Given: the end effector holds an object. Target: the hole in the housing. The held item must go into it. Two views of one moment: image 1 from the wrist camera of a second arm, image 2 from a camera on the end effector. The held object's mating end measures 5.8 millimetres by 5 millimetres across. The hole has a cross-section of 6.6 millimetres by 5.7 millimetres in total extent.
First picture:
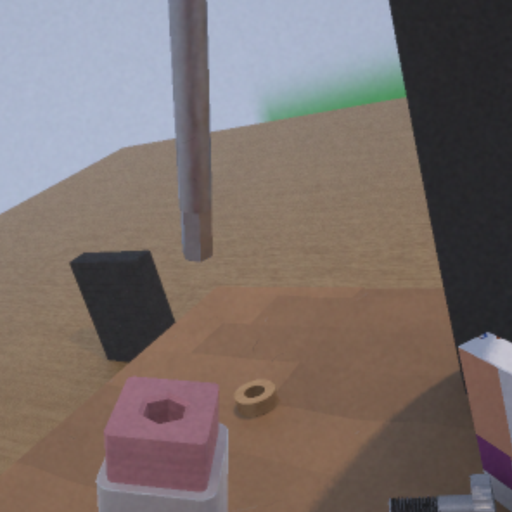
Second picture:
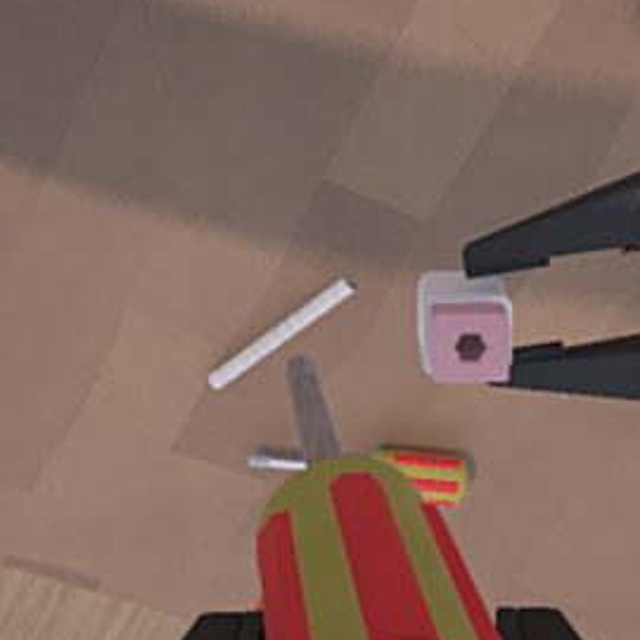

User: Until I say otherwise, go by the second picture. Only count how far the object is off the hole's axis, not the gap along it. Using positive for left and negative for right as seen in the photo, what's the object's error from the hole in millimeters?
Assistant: +33 mm

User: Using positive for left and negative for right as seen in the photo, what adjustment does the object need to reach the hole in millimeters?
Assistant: -33 mm

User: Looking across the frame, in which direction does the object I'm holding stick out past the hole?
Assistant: To the left.

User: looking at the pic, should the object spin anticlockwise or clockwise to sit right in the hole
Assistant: clockwise

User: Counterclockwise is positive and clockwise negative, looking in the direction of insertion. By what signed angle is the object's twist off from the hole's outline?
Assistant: +20.0°

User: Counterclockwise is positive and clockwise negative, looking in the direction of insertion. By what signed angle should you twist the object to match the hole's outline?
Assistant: -20.0°

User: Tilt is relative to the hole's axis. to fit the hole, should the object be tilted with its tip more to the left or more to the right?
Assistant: right
